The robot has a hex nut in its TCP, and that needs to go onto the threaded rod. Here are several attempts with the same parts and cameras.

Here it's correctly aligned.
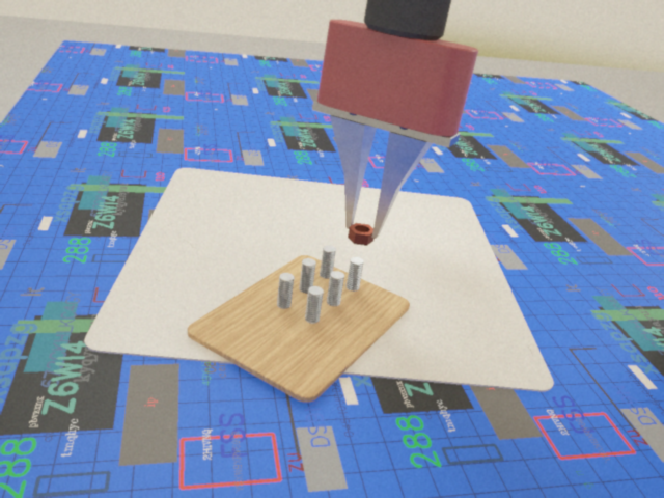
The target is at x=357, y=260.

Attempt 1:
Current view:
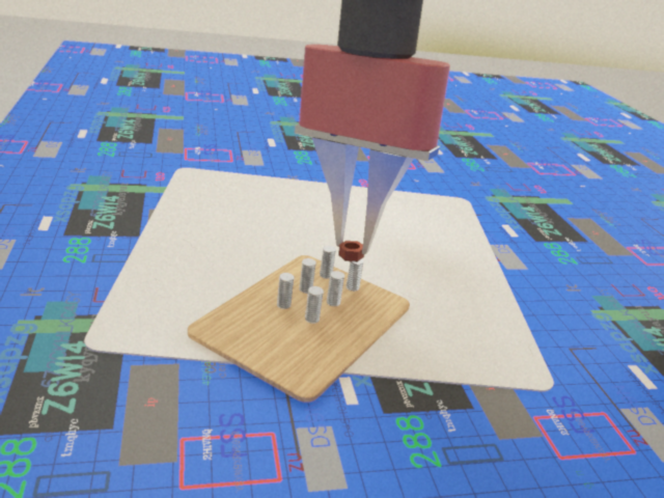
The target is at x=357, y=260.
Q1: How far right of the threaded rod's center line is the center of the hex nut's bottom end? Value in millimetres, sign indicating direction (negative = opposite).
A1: -4.4
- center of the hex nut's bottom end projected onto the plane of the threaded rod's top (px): x=350, y=259
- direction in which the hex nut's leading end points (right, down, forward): [-0.06, 0.88, 0.47]

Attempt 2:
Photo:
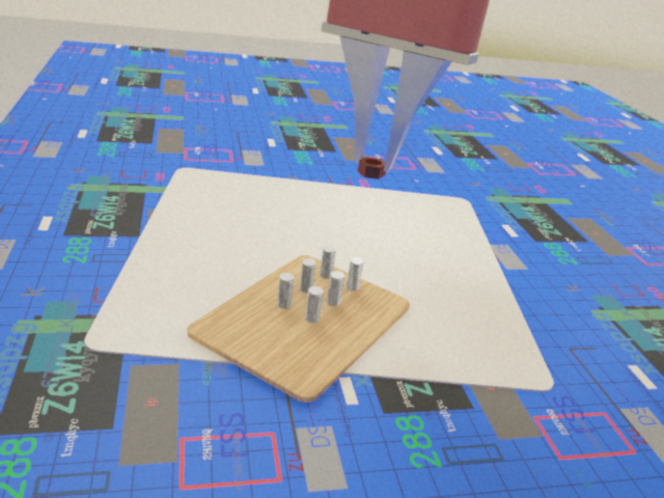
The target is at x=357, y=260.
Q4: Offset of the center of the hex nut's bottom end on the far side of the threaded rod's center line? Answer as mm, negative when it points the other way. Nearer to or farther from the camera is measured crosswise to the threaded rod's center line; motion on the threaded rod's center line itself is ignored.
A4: 0.1
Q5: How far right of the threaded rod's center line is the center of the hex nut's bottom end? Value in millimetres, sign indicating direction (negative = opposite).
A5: -0.2
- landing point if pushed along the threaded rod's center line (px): x=356, y=260
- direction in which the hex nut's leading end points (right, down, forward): [-0.13, 0.86, 0.49]

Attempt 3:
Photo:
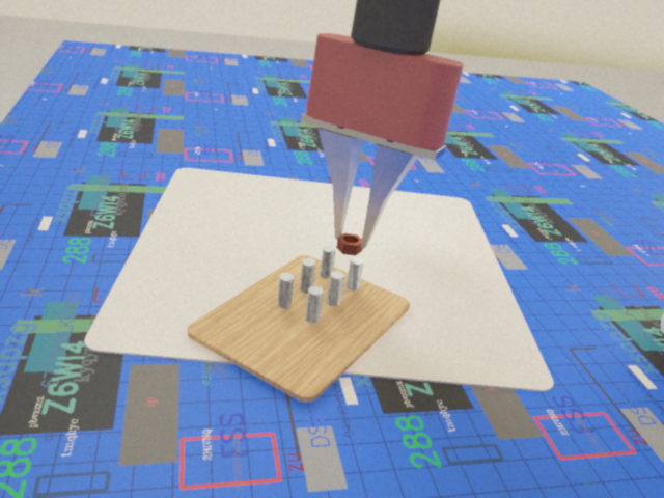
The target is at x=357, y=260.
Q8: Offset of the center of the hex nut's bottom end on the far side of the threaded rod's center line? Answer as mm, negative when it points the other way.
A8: 0.4
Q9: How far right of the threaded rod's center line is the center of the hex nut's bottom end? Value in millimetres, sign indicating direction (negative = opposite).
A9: -6.5
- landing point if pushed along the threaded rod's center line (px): x=347, y=258
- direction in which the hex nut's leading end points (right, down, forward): [-0.12, 0.86, 0.49]

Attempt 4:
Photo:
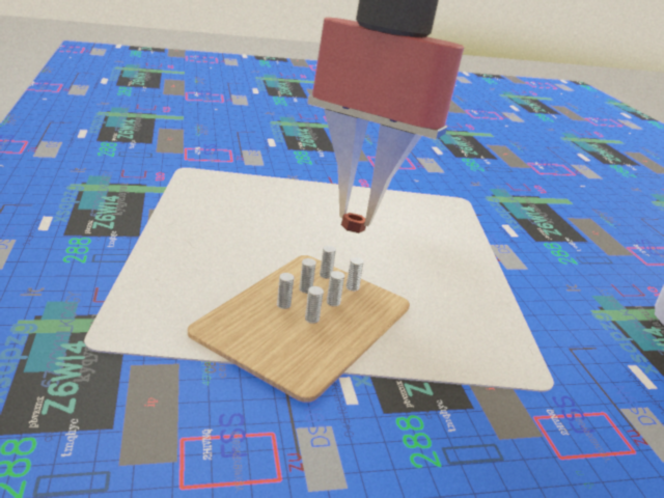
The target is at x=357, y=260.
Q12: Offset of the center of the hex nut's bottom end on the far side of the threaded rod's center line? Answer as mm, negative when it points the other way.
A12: 20.7
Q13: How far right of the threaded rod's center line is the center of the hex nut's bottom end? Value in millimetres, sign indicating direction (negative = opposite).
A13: -6.7
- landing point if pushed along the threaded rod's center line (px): x=350, y=244
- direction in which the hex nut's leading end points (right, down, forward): [-0.22, 0.88, 0.42]
